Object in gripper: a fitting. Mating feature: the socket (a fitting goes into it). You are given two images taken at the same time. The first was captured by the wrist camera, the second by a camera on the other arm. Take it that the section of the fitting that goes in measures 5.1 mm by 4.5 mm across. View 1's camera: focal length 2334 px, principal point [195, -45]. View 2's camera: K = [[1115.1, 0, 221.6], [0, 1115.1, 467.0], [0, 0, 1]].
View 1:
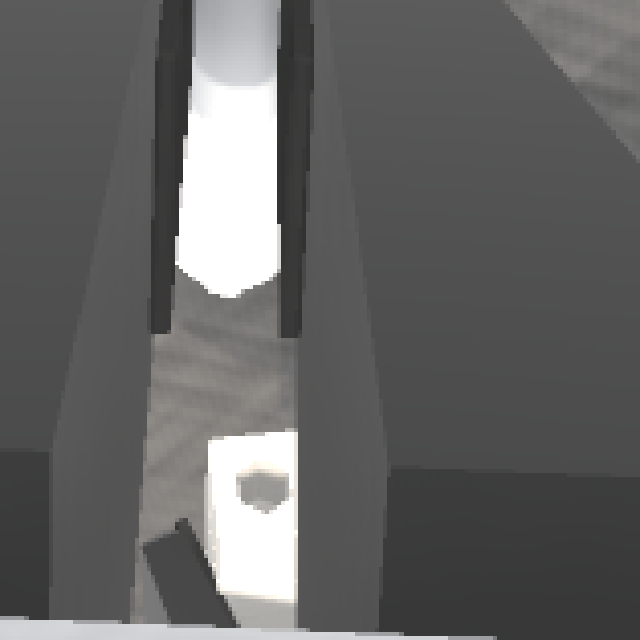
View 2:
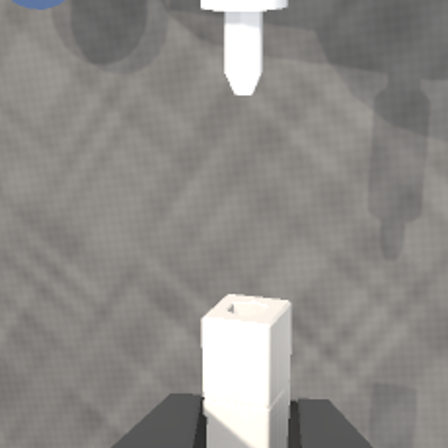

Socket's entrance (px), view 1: [264, 484]
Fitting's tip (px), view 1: [226, 284]
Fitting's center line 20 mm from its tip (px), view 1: [230, 168]
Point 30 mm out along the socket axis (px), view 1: [275, 344]
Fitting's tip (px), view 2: [244, 93]
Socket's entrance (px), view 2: [247, 308]
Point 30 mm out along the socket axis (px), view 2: [246, 71]
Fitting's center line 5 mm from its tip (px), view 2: [244, 52]
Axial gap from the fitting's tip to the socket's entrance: 26.0 mm
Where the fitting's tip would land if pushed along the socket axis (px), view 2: [244, 287]
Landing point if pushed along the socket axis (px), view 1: [221, 408]
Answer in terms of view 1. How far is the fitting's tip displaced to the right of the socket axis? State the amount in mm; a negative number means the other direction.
-4.4
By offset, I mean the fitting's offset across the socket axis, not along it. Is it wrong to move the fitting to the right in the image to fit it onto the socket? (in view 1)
No
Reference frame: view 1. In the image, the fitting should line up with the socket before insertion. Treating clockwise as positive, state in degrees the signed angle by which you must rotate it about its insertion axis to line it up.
+10°
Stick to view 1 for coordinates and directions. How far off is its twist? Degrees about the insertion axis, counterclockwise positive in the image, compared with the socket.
+10
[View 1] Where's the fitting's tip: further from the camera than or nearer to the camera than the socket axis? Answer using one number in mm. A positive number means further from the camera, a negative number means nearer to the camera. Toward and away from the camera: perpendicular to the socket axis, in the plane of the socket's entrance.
+7.2
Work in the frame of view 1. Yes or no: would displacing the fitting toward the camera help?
Yes
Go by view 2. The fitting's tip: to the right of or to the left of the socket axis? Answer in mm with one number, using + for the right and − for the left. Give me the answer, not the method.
-0.3
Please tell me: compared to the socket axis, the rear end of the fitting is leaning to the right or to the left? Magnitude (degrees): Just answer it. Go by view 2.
0°
